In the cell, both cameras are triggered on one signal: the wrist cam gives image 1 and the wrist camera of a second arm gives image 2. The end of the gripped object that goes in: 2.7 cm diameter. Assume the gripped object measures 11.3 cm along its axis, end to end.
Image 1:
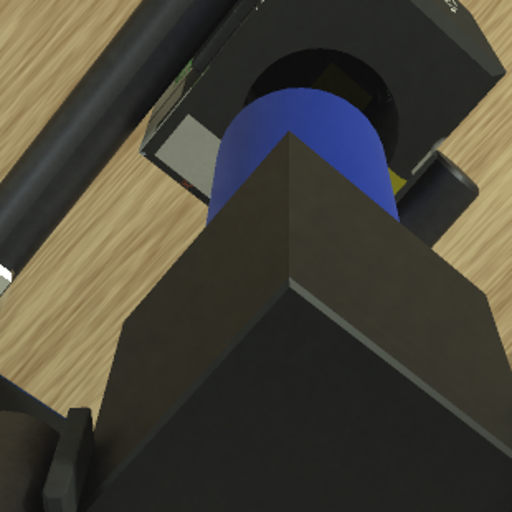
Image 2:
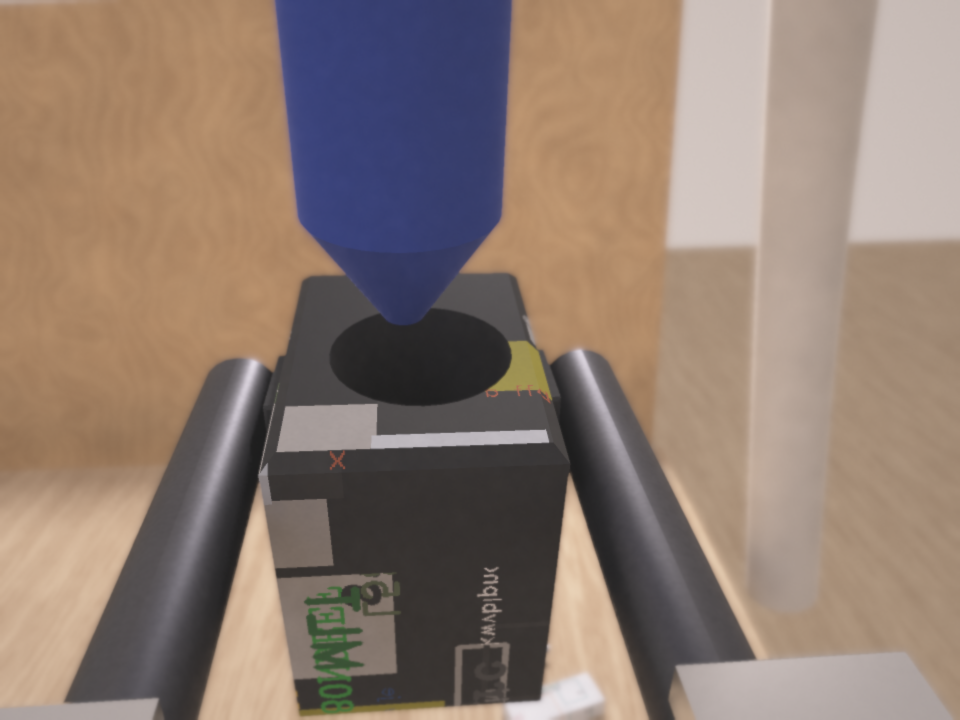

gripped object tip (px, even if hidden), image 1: [301, 142]
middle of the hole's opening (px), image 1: [320, 128]
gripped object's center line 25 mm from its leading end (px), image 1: [302, 191]
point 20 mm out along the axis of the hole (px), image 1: [323, 163]
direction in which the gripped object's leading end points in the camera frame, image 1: [-0.08, -0.48, 0.87]
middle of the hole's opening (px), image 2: [421, 352]
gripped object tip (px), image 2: [403, 315]
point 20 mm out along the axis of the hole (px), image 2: [419, 230]
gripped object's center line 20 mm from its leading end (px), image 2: [400, 181]
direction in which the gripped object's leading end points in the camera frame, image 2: [-0.03, 0.84, 0.55]
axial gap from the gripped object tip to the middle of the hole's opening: 7.9 mm
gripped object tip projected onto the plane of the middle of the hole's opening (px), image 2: [405, 361]
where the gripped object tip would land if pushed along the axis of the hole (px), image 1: [300, 129]
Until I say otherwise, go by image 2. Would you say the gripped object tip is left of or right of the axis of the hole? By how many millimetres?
2.5 mm left
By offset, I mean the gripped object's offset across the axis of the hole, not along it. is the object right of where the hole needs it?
no
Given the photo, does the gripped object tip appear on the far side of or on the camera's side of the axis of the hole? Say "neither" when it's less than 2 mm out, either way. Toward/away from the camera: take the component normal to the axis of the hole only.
camera's side
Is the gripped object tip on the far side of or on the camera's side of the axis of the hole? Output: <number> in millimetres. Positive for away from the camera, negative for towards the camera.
-2.4
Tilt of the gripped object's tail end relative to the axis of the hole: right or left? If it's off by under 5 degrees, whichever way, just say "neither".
neither
